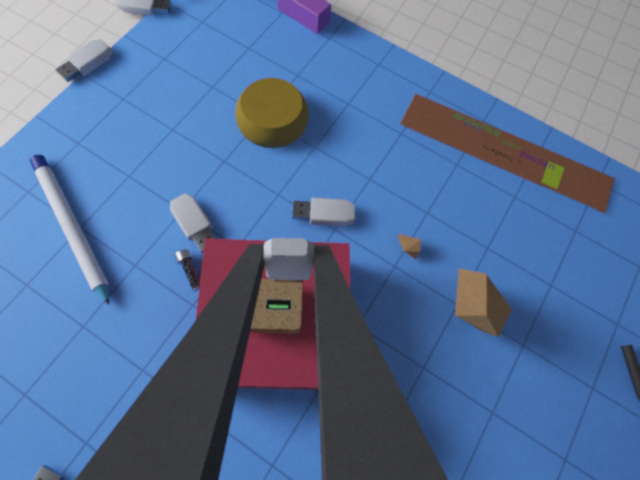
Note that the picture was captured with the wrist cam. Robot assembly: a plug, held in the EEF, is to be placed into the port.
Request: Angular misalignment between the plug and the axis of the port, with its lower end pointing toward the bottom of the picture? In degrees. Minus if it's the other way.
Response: -2
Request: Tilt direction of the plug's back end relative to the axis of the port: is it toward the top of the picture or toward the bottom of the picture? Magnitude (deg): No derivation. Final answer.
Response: 2 degrees down
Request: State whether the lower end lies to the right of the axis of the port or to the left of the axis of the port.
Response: Right
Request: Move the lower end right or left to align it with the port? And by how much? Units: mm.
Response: 5.7 mm left
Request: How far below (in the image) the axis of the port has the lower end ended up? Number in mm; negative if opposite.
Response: -2.2
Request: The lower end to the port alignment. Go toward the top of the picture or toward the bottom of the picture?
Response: Down
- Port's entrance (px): [278, 304]
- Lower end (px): [288, 277]
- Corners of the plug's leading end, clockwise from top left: [274, 271], [303, 272], [303, 282], [274, 282]
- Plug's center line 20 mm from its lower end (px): [288, 264]
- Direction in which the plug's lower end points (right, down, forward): [-0.06, 0.33, 0.94]
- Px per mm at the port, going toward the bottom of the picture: 1.9
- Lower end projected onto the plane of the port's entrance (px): [289, 300]
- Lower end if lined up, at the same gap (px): [275, 282]
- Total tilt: 2 degrees
